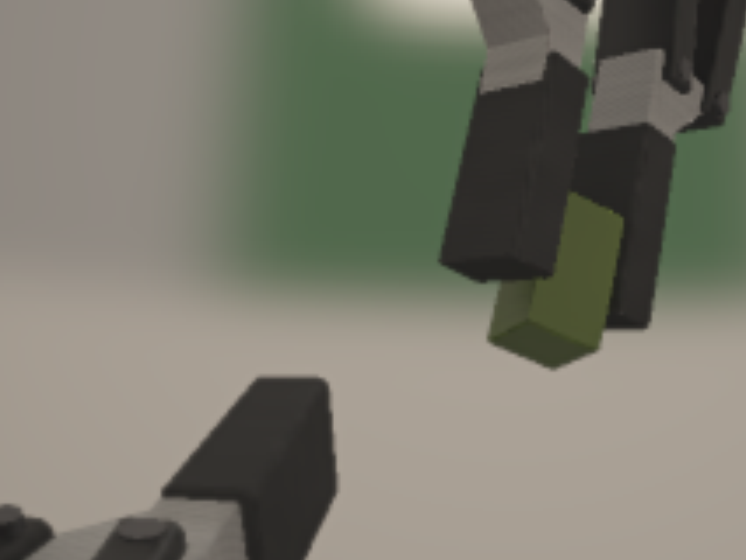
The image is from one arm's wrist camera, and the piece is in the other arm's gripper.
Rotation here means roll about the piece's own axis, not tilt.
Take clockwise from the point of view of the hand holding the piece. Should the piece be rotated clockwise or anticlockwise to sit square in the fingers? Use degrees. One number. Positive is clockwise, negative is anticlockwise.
-21
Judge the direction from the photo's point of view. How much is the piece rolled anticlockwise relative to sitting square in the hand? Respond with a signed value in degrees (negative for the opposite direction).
+21
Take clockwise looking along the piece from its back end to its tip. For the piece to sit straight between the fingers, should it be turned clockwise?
No
